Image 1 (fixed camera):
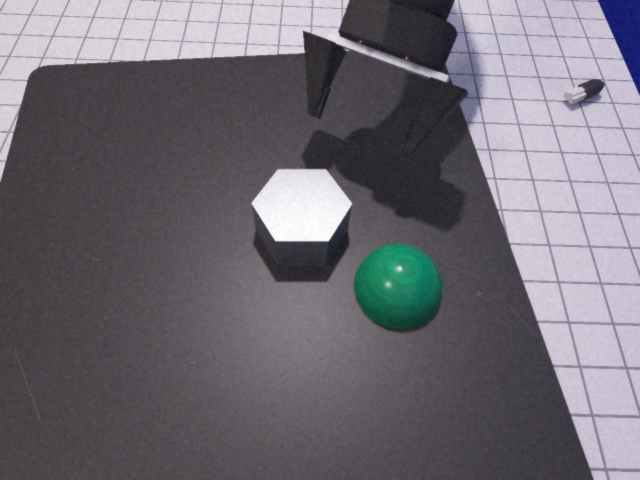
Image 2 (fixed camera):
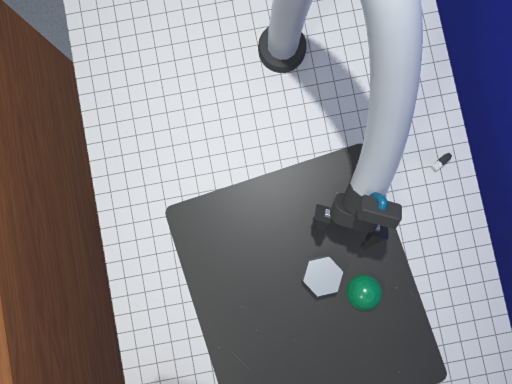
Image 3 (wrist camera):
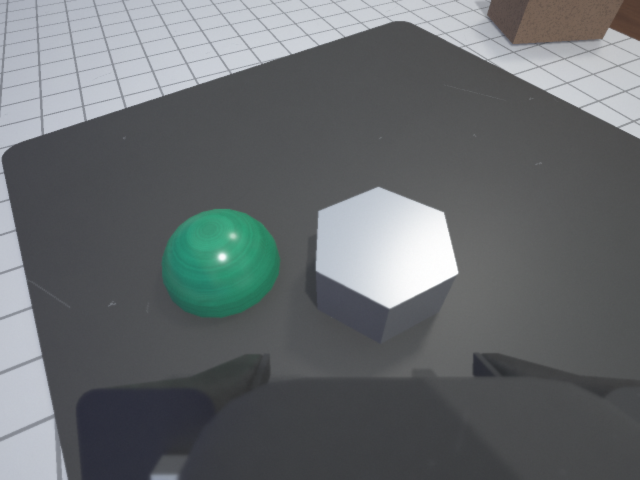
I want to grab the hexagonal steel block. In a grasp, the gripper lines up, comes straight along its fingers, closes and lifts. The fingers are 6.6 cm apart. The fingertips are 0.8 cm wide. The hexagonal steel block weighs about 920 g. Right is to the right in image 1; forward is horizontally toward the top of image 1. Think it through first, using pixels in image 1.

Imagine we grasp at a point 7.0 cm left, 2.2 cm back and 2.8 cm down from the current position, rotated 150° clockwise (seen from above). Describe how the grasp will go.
Open fingertips: (220, 180) and (307, 178)
Their height above the table: 2.4 cm
Way in: a finger hits the hexagonal steel block at (310, 186).
Answer: A finger hits the hexagonal steel block on the way in.
